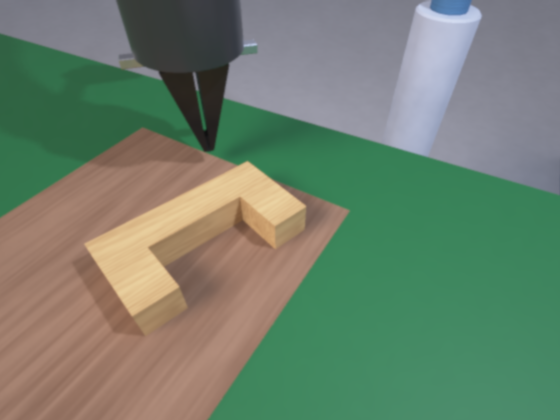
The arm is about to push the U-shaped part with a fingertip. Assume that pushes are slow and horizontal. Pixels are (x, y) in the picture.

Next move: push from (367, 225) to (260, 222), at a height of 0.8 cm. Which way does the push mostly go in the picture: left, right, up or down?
left

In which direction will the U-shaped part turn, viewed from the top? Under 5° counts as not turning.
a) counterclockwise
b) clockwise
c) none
a
